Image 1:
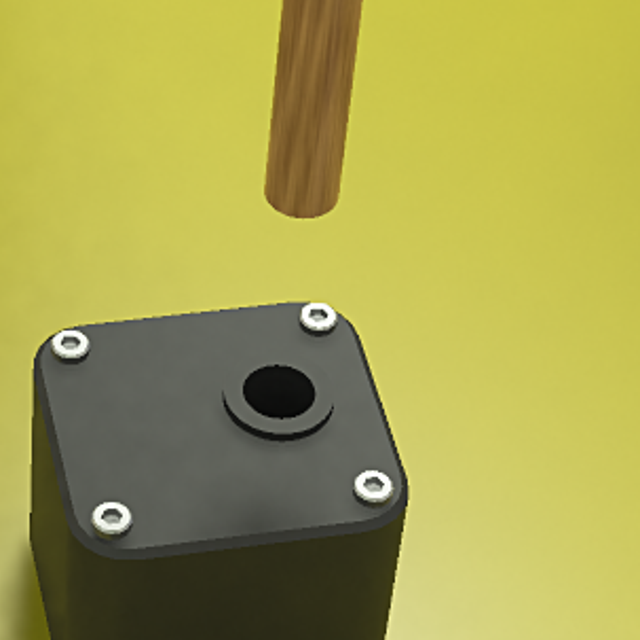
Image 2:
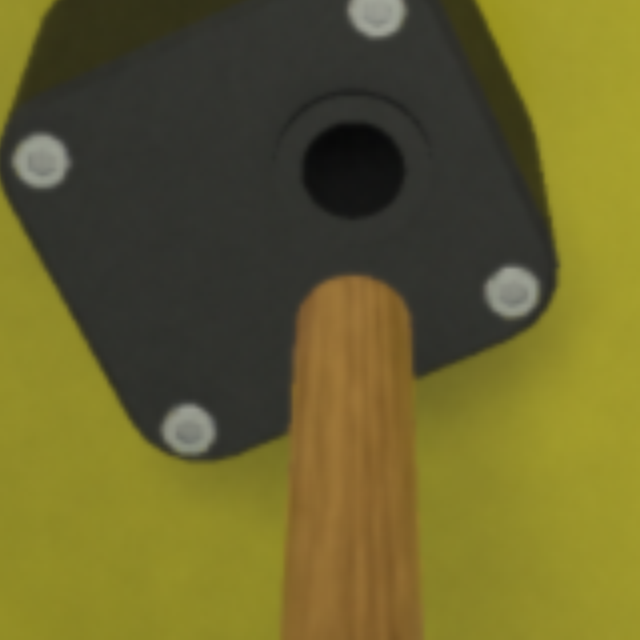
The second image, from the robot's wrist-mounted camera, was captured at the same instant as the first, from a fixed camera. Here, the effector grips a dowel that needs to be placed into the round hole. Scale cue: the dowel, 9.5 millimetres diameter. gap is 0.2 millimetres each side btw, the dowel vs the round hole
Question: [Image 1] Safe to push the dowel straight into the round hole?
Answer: Yes. It's lined up and straight, so slide it straight in.
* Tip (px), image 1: (301, 192)
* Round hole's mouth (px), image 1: (279, 391)
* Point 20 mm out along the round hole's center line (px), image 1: (290, 287)
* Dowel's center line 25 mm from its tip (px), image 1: (318, 41)
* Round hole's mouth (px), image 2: (353, 170)
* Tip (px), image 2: (353, 328)
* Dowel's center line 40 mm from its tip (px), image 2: (352, 560)
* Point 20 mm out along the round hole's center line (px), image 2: (353, 249)
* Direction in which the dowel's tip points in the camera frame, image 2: [-0.01, -0.42, 0.91]
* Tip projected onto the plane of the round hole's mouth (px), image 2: (353, 172)
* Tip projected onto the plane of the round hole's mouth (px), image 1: (279, 392)
